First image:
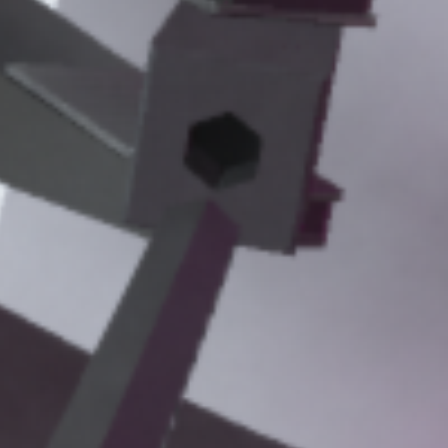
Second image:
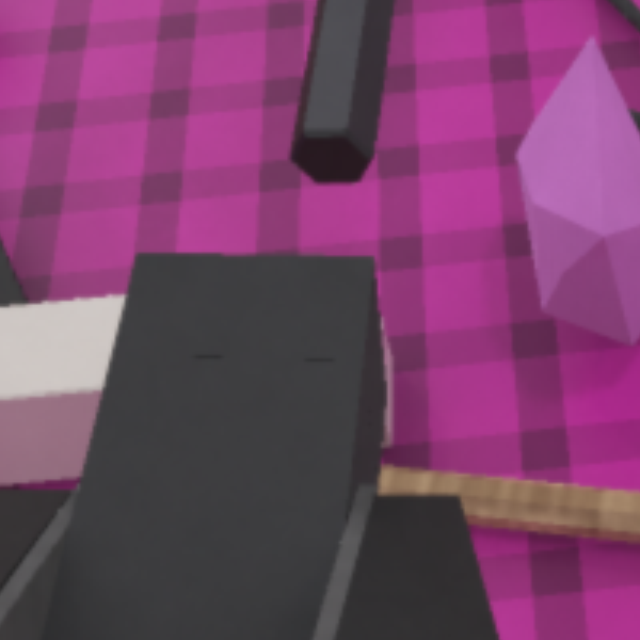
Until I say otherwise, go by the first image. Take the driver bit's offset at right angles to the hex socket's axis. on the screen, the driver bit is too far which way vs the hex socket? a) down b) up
a
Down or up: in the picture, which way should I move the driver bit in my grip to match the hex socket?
up
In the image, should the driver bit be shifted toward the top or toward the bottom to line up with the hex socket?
Toward the top
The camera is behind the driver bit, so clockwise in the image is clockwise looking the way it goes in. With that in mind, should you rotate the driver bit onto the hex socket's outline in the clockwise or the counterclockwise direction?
Rotate it in the counterclockwise direction.
